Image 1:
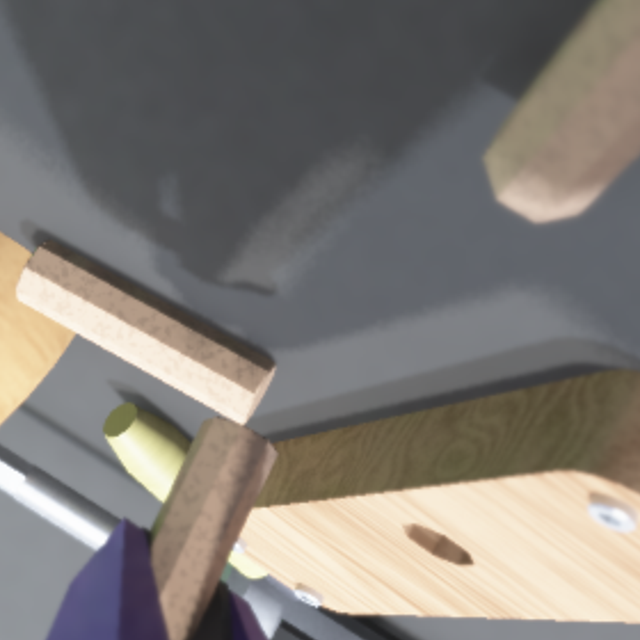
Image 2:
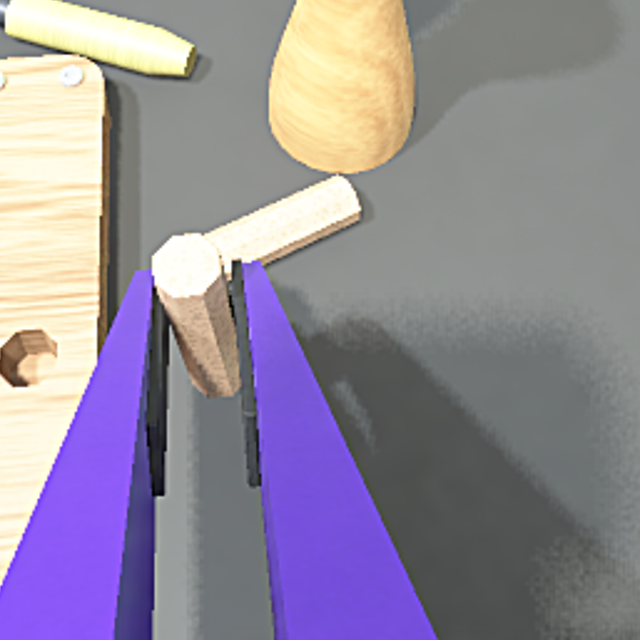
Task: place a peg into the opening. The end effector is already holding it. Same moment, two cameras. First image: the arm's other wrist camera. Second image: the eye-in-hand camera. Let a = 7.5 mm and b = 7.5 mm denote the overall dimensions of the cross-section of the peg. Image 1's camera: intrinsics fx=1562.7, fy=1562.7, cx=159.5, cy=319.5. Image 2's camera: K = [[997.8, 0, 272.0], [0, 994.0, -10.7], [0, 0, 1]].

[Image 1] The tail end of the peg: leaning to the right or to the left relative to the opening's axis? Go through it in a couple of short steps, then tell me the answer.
Tip at (241, 434)
10 mm back along its center line: (198, 524)
If it were straight, that would be at (191, 519)
The difference has a component of 8.6 px to the right
At about 10.31 px/mm, that's 8.6 / 10.31 = 0.8 mm
Its tail end leans asin(0.8 / 10) = 5° that way, so its tip points to the left
So: Right
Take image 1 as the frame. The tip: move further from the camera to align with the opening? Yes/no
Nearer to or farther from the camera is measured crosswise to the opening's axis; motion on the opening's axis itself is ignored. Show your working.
Image 1: tip at (241, 434), opening at (437, 545)
Image 2: tip at (219, 369), opening at (27, 357)
Let g be the gap along the axis, d the offset away from image 1's camera, and s the offset to the right in image 1
s ≈ -22.9 mm
In image 1 it looks -0.4 mm out along the axis: 0.96 g + 0.28 d + 0.02 s = -0.4
In image 2 it looks -13.1 mm out along the axis: 0.43 g + 0.9 d + 0.07 s = -13.1
Solving: g = 4.4 mm, d = -14.9 mm
So: Yes
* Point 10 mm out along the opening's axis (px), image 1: (395, 626)
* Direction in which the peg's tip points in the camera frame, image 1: [0.43, -0.85, 0.30]
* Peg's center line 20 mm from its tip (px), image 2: (199, 305)
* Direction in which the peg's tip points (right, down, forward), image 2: [0.08, 0.67, 0.74]
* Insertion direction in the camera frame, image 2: [-0.01, 0.68, 0.73]
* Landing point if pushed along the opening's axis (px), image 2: (220, 382)
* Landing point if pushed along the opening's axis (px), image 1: (264, 397)
